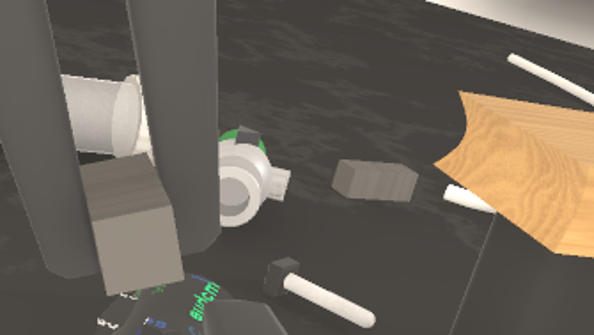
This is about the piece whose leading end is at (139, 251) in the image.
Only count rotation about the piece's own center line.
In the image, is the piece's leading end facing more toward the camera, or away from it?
Toward

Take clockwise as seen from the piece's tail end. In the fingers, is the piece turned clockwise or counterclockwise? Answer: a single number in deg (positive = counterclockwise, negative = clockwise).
0
